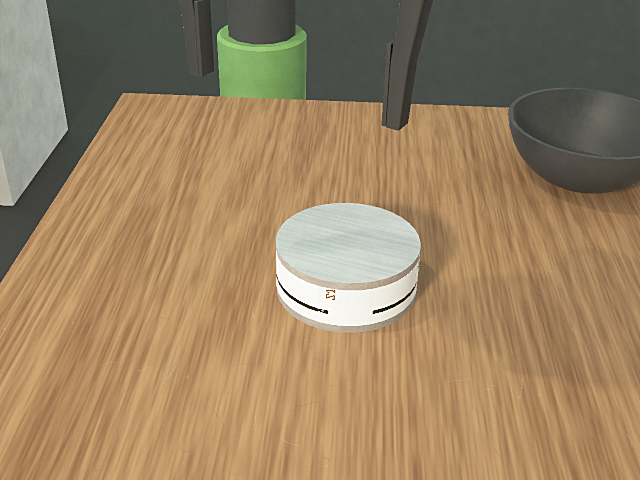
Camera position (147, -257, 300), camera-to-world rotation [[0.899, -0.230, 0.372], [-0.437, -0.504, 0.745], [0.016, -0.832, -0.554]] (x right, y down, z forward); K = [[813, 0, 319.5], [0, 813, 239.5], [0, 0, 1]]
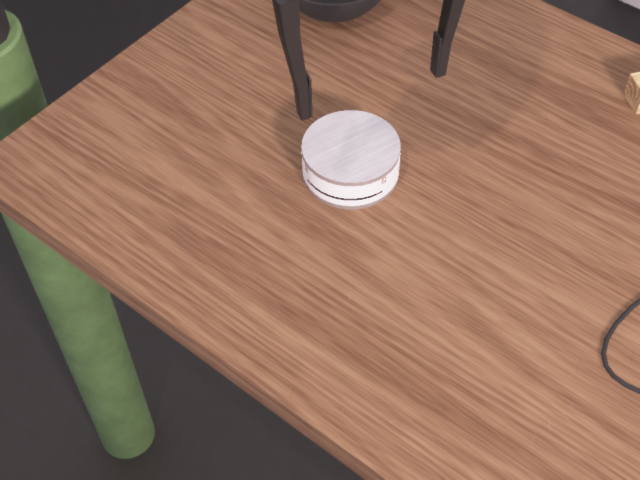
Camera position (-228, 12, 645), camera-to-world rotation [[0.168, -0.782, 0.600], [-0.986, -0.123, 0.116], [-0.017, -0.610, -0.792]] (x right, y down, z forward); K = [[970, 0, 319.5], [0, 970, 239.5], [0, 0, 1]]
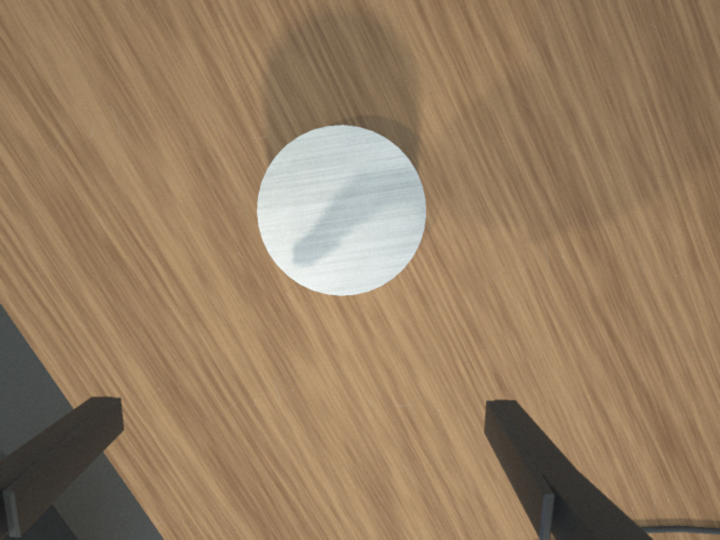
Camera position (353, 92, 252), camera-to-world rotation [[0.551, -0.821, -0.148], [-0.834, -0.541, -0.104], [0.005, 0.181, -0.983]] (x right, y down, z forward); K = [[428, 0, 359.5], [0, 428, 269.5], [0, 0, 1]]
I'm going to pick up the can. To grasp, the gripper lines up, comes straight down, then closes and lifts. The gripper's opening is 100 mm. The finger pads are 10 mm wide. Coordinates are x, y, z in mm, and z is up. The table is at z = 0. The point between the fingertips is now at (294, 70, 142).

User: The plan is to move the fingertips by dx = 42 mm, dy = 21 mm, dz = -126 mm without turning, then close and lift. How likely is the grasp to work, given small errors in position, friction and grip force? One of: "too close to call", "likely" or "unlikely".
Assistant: likely

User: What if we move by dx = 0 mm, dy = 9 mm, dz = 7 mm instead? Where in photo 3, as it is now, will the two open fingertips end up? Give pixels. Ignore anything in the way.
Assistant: (78, 408) and (463, 411)
